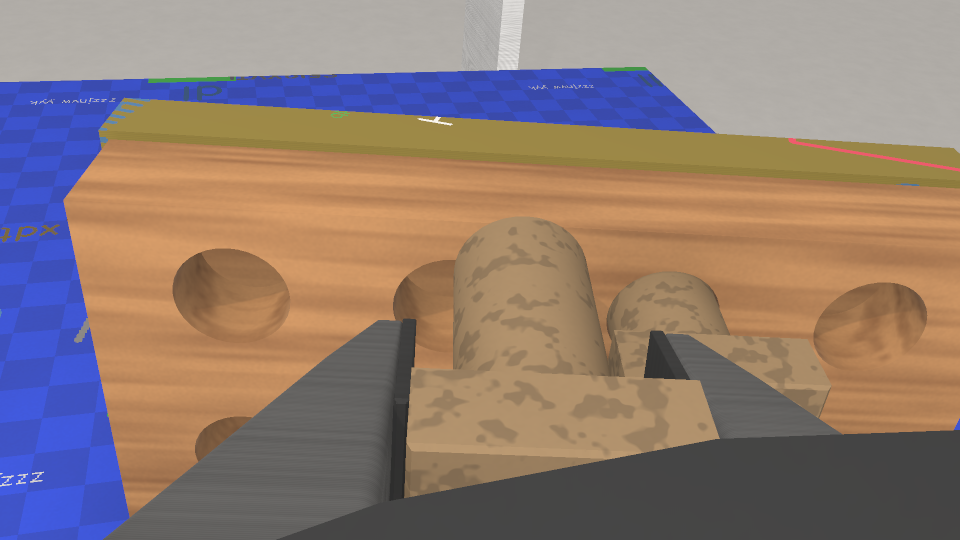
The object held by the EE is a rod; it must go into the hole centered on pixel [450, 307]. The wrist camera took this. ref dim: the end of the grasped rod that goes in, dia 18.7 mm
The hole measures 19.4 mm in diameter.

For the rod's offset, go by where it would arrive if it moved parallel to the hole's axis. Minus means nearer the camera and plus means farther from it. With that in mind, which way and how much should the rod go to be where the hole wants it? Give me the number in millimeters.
+18.8 mm

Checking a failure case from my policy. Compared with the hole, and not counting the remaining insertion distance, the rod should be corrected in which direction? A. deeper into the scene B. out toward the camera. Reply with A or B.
A
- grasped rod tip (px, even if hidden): (519, 268)
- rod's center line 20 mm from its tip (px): (528, 358)
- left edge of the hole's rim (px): (393, 310)
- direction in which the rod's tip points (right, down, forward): [-0.02, -0.55, 0.83]
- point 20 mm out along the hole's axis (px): (449, 386)
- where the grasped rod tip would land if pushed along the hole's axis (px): (513, 208)
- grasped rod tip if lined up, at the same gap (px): (449, 373)
